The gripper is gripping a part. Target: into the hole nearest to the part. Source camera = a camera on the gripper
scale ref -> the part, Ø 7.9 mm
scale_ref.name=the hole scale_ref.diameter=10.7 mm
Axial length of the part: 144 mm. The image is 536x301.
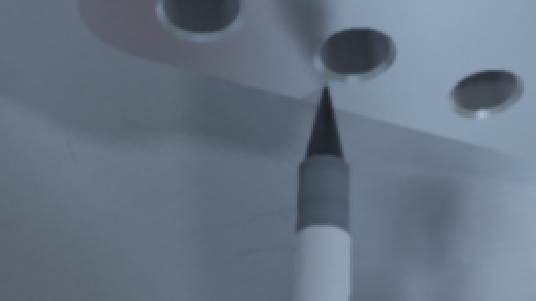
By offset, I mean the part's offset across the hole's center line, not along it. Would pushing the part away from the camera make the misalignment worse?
Yes
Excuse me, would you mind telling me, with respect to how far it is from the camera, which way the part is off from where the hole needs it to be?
Too far from the camera
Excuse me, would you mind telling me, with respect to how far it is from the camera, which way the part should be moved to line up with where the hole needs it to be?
Nearer the camera
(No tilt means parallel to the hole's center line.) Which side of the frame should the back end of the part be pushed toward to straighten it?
Right
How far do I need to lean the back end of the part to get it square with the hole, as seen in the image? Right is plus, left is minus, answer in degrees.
6°
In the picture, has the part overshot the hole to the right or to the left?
It has overshot to the left.
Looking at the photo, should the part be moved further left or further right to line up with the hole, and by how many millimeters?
Further right, 5 mm
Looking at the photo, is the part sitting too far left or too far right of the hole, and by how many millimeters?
Too far left, 5 mm
